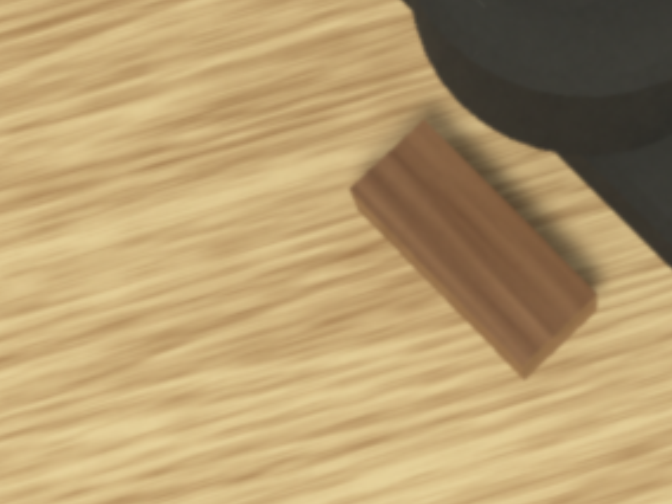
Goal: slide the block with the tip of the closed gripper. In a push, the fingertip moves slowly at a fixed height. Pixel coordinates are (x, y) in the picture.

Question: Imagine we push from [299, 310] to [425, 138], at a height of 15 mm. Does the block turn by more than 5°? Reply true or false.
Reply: true
